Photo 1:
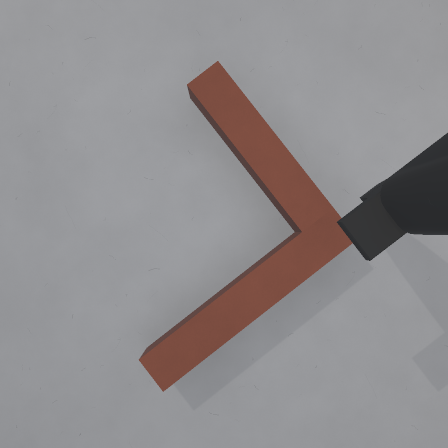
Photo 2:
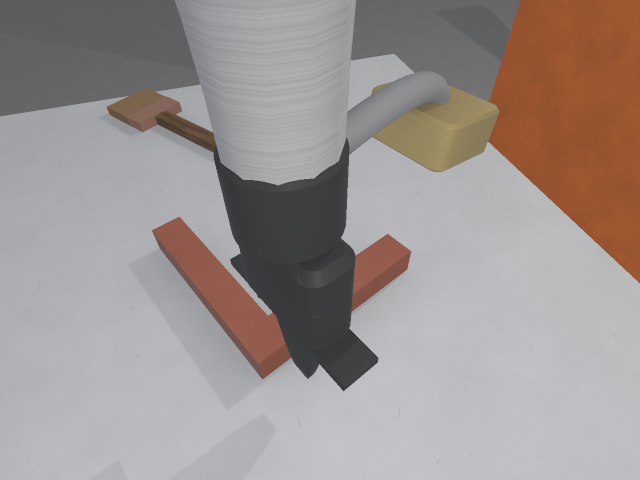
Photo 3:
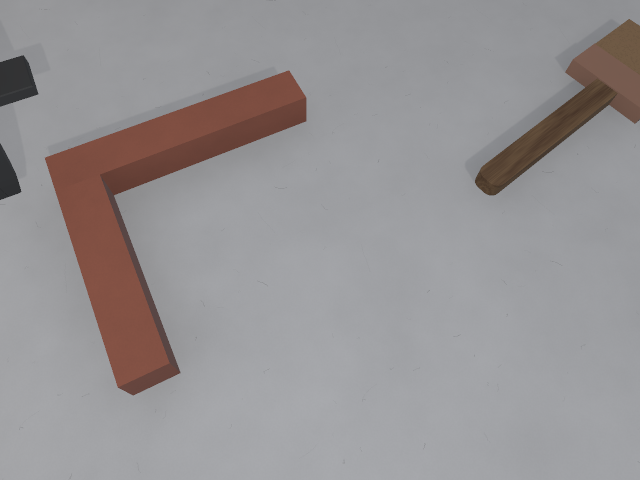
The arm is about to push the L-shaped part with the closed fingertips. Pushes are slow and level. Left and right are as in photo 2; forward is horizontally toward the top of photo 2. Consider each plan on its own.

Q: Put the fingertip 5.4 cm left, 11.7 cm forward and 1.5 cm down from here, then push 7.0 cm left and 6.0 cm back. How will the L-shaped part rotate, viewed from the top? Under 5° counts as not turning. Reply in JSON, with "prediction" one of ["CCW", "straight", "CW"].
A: {"prediction": "CCW"}

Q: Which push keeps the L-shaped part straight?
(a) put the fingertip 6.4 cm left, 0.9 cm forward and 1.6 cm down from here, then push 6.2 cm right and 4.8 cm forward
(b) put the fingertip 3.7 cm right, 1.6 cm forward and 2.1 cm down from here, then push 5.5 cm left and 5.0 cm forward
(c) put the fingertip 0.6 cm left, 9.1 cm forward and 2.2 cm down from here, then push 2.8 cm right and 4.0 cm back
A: (b)

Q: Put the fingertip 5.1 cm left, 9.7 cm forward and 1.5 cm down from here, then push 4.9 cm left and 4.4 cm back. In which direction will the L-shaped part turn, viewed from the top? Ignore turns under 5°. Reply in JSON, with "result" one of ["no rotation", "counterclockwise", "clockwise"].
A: {"result": "counterclockwise"}

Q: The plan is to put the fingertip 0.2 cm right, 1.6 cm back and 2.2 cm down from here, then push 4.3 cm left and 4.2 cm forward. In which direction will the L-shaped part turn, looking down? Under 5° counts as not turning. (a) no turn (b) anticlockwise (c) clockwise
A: c

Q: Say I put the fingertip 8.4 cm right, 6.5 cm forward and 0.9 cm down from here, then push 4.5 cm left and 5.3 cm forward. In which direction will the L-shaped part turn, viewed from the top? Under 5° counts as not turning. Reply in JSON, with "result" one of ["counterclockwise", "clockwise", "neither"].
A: {"result": "counterclockwise"}

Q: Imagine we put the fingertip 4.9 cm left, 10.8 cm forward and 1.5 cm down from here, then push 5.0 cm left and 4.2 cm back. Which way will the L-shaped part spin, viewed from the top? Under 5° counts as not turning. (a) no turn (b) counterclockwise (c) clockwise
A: b
